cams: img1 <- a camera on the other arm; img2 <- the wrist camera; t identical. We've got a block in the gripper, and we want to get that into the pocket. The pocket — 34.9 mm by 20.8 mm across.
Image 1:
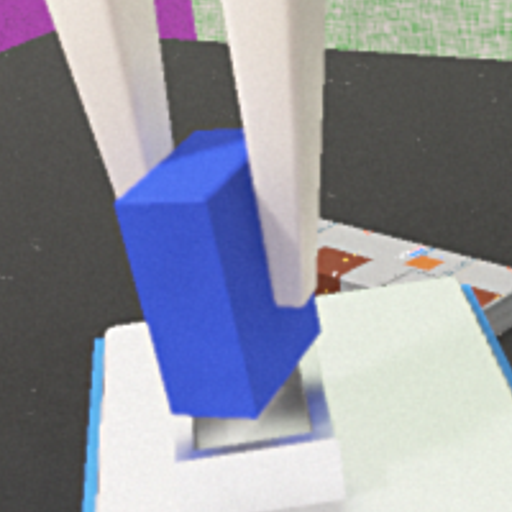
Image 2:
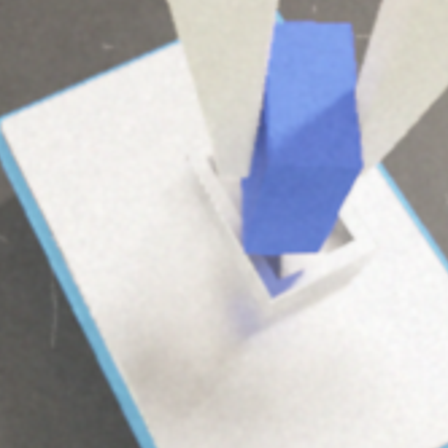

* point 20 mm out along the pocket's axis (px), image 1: (231, 294)
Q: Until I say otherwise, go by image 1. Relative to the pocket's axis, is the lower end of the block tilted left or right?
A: right
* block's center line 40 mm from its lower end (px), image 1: (201, 169)
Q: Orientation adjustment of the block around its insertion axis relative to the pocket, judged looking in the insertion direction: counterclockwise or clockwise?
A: counterclockwise
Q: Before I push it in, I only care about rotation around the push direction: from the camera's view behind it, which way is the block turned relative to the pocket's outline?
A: Clockwise
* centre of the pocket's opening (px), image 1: (247, 394)
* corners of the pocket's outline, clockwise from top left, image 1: (188, 360), (295, 344), (313, 431), (193, 450)
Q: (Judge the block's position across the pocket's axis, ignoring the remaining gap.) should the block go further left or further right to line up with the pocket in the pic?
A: further left
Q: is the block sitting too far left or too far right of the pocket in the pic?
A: too far right
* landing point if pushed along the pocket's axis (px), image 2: (275, 200)
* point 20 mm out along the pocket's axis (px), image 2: (288, 159)
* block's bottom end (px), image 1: (249, 374)
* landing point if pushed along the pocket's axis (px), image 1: (252, 393)
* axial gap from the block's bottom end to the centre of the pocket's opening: 3.9 mm
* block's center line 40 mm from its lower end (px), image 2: (310, 94)
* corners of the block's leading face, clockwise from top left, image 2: (241, 135), (308, 137), (315, 254), (244, 252)
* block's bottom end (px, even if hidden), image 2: (277, 193)
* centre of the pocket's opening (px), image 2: (279, 198)
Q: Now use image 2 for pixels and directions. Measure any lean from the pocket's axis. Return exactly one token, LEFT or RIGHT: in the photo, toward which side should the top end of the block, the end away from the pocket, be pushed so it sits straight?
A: LEFT
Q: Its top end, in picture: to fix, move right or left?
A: left
